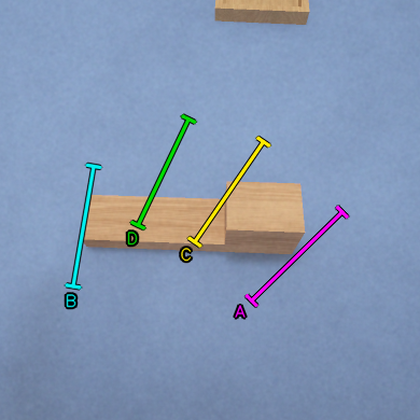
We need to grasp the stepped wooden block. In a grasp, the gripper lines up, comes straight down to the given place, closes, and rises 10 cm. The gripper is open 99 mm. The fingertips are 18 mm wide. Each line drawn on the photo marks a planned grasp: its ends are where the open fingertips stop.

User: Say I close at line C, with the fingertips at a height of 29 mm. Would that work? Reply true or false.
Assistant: false
